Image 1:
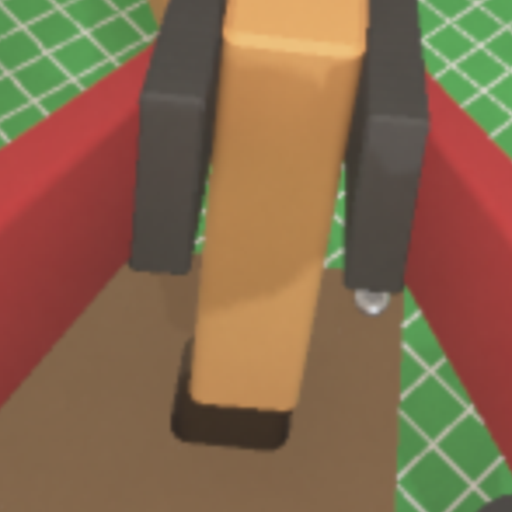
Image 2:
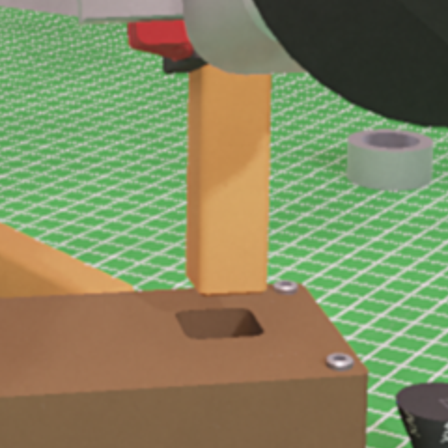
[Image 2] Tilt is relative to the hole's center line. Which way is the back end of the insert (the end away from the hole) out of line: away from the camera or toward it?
Away from the camera
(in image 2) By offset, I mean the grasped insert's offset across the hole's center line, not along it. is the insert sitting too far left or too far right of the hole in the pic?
too far right
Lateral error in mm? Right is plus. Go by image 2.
1.4 mm
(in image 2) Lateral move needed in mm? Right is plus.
-1.4 mm
